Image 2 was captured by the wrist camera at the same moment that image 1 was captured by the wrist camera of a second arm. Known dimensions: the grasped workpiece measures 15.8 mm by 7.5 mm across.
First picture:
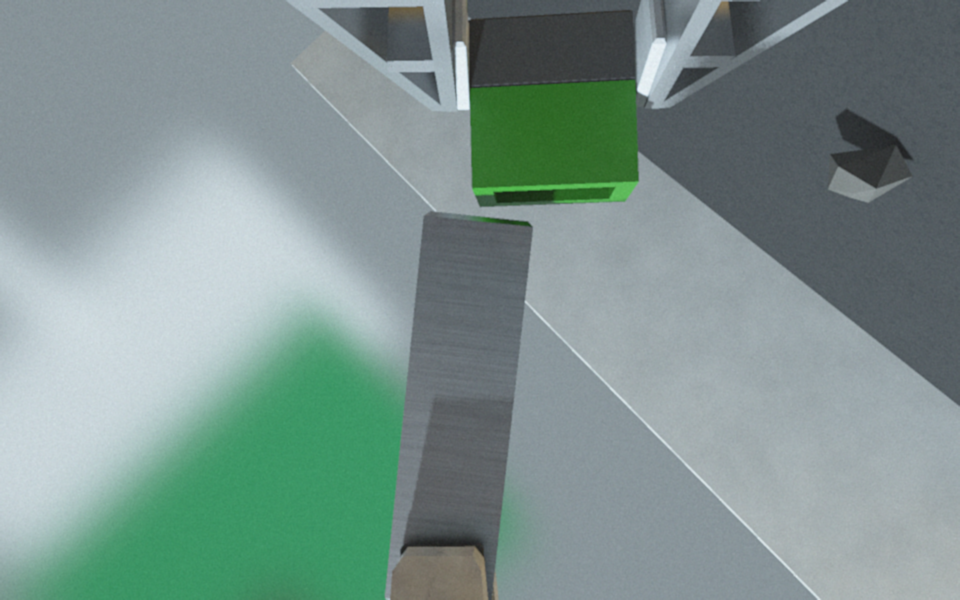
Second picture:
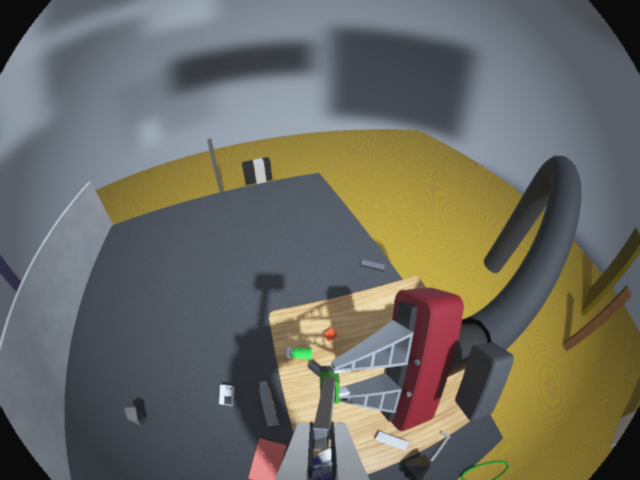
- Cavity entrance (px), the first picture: (553, 195)
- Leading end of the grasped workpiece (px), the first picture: (480, 217)
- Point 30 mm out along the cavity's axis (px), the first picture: (559, 401)
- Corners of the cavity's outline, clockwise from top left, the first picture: (493, 191), (615, 186), (609, 199), (496, 203)
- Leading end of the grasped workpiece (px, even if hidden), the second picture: (329, 385)
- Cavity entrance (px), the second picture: (329, 393)
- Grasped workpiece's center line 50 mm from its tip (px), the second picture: (322, 430)
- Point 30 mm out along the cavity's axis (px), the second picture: (331, 422)
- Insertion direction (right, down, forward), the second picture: [0.00, -0.02, 1.00]
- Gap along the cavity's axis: 2.8 mm
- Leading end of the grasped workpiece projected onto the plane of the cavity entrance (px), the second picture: (329, 383)
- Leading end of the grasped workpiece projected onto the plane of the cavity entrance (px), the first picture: (480, 198)
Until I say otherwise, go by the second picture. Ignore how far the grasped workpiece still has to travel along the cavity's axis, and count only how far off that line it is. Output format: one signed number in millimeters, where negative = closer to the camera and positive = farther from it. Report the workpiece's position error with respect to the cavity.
-10.8
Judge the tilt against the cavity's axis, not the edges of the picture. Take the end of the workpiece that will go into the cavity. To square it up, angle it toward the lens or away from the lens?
Toward the lens
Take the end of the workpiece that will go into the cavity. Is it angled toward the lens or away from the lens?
Away from the lens
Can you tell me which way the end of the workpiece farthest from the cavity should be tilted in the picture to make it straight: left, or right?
Right
